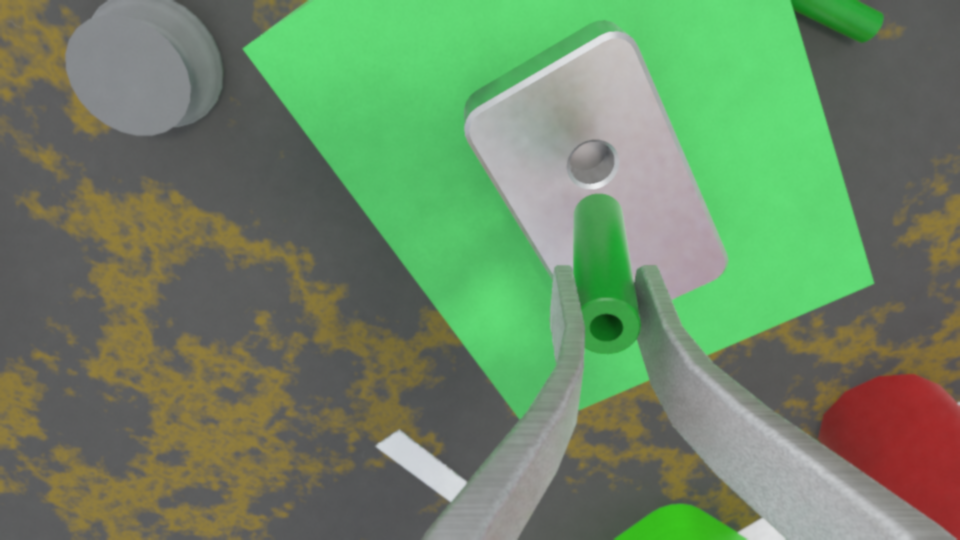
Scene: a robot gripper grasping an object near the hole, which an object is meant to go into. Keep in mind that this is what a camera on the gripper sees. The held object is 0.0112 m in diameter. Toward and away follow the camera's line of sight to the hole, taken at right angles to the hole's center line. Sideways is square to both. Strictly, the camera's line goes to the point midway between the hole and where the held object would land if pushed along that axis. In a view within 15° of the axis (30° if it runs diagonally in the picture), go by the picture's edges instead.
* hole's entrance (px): [592, 164]
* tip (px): [597, 216]
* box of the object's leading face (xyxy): [573, 193, 622, 238]
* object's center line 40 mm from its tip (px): [604, 306]
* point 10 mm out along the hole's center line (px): [600, 179]
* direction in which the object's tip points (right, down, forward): [0.14, -0.47, 0.87]
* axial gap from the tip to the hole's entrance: 24 mm
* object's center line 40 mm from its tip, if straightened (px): [640, 315]
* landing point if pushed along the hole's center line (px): [580, 176]
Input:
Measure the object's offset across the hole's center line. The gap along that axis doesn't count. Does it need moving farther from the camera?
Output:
No.
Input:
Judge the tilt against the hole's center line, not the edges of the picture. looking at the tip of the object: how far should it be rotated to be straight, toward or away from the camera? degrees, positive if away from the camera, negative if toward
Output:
-7°
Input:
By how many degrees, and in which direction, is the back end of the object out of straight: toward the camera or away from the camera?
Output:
7°, toward the camera
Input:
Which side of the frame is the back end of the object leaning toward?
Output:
Left
